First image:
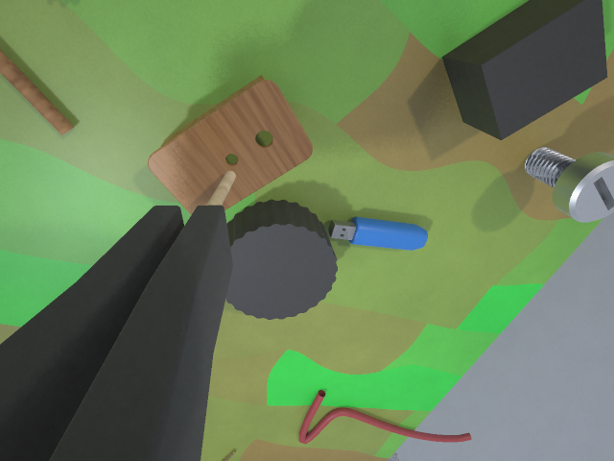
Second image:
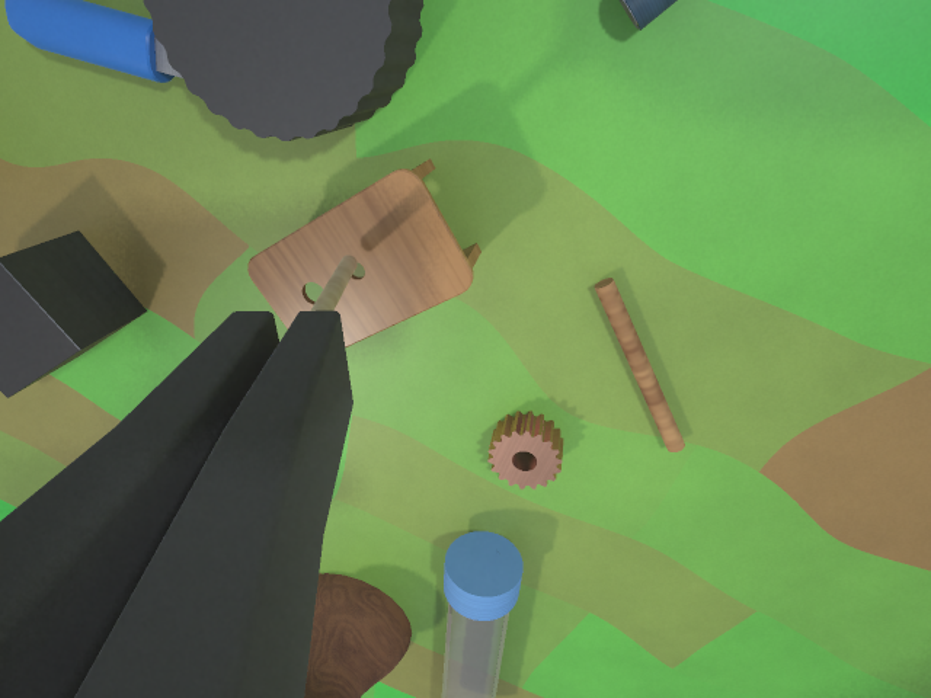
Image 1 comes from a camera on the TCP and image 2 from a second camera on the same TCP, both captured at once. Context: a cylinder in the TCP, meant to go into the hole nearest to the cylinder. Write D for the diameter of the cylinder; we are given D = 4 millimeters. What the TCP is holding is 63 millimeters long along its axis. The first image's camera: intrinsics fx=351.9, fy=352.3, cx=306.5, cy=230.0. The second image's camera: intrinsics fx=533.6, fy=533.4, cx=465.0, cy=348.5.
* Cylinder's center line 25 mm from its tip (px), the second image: [324, 306]
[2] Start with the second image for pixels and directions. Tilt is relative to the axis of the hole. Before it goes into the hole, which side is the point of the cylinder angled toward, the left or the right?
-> It's angled toward the left.
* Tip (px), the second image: [349, 262]
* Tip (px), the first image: [230, 175]
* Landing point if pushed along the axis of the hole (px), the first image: [230, 170]
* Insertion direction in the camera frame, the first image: [-0.16, -0.52, 0.84]
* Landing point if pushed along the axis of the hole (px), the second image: [357, 255]
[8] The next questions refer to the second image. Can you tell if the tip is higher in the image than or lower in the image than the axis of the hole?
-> Higher
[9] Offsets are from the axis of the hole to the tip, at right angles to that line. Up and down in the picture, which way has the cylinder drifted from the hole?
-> Up
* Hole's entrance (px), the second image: [356, 271]
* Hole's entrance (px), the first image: [231, 160]
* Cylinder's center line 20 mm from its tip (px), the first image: [218, 198]
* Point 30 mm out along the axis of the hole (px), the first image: [230, 193]
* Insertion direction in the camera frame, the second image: [0.20, -0.47, 0.86]
